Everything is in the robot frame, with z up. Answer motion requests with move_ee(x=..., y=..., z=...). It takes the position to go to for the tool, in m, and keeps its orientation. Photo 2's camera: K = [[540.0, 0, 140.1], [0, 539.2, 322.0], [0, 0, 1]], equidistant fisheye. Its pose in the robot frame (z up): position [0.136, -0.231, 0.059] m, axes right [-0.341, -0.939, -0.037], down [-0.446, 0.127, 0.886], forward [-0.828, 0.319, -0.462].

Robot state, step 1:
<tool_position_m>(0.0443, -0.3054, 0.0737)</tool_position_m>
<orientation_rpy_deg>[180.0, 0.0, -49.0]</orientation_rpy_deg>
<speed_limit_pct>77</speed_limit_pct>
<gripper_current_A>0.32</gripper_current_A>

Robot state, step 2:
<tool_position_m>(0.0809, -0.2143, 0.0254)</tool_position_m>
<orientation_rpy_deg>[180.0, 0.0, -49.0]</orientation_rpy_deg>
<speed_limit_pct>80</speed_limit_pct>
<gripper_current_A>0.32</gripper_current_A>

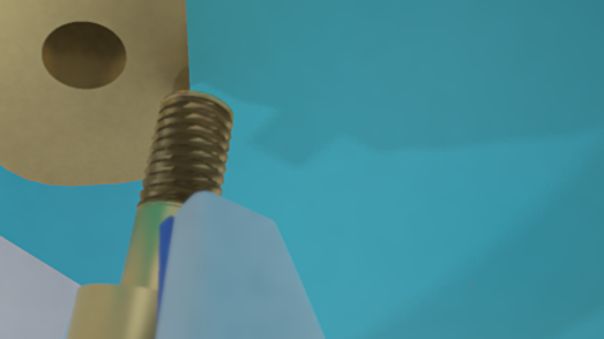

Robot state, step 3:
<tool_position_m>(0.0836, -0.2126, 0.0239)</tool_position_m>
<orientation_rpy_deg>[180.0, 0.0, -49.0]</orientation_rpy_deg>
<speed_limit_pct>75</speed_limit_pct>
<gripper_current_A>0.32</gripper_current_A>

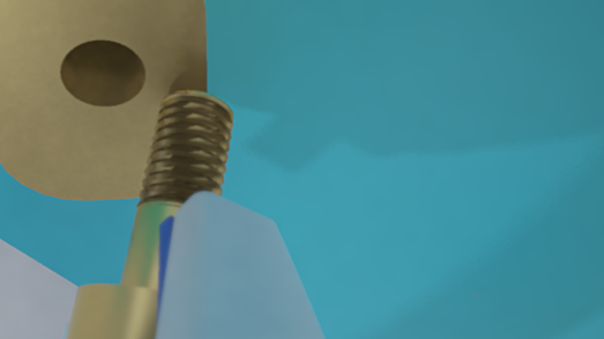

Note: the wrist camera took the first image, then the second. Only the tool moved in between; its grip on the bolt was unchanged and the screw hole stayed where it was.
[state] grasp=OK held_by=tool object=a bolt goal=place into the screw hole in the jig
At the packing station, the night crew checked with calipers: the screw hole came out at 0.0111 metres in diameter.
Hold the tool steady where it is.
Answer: move_ee(x=0.0836, y=-0.2126, z=0.0239)
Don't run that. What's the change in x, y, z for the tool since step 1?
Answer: (0.0393, 0.0928, -0.0498)
